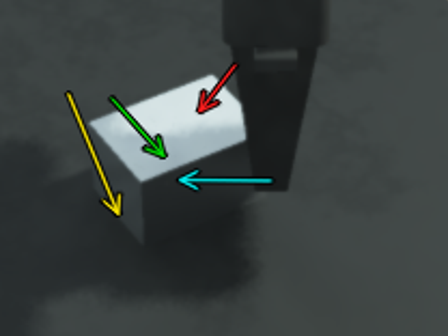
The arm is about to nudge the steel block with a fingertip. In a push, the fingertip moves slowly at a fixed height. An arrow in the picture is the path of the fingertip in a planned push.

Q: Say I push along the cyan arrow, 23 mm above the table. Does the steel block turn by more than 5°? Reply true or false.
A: true
